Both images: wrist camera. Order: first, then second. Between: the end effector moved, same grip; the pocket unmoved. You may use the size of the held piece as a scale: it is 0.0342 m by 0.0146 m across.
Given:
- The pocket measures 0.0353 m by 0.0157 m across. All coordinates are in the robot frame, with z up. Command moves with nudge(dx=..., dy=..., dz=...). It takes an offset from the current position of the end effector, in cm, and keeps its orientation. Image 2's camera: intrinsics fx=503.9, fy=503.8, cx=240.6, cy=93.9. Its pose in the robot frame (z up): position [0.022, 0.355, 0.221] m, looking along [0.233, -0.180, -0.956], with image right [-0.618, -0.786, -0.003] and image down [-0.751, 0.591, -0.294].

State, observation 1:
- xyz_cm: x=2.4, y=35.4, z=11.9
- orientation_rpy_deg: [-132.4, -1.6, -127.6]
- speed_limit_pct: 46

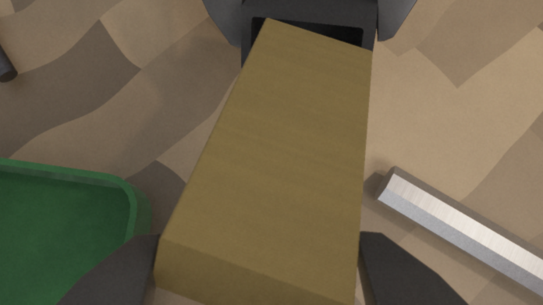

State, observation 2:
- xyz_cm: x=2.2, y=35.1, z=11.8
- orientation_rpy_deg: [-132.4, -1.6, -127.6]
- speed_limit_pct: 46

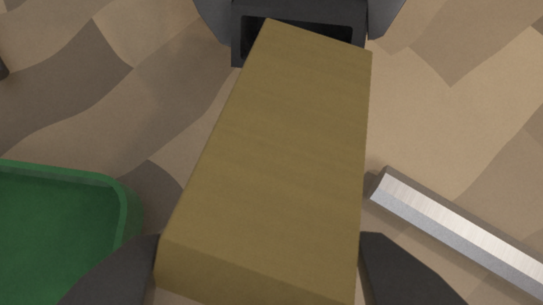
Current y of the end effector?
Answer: 35.1
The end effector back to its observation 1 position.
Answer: nudge(dx=0.2, dy=0.3, dz=0.1)
